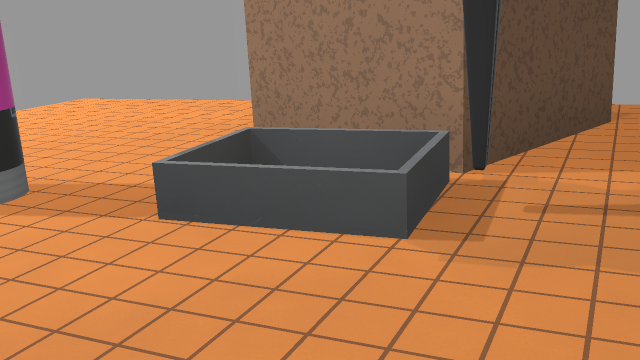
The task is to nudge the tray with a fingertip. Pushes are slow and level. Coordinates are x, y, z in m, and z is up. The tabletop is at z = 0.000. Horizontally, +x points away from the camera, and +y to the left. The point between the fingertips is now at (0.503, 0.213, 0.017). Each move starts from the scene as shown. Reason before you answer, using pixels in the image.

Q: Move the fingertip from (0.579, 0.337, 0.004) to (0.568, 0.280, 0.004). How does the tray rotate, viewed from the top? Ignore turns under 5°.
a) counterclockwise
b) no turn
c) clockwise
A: Center of mass: (312, 181)
Path: (203, 169) to (313, 168)
Looking along the push, its line passes 0.040 m left of the center of mass.
Pushing on the left turns it clockwise.
Answer: c

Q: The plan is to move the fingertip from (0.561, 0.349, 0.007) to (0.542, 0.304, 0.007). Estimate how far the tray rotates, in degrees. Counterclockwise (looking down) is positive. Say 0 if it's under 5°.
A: Center of mass: (312, 181)
Path: (172, 174) to (260, 179)
Looking along the push, its line passes 0.004 m left of the center of mass.
That leaves almost no lever to turn it.
Answer: 0

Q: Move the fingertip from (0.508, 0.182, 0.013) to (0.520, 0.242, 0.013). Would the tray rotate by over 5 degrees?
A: Center of mass: (312, 181)
Path: (553, 169) to (401, 170)
Looking along the push, its line passes 0.001 m left of the center of mass.
That leaves almost no lever to turn it.
Answer: No.

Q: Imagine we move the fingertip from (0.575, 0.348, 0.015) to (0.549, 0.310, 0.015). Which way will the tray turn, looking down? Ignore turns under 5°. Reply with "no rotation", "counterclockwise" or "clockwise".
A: Center of mass: (312, 181)
Path: (178, 151) to (247, 158)
The line of the push goes through the center of mass.
That leaves almost no lever to turn it.
Answer: no rotation
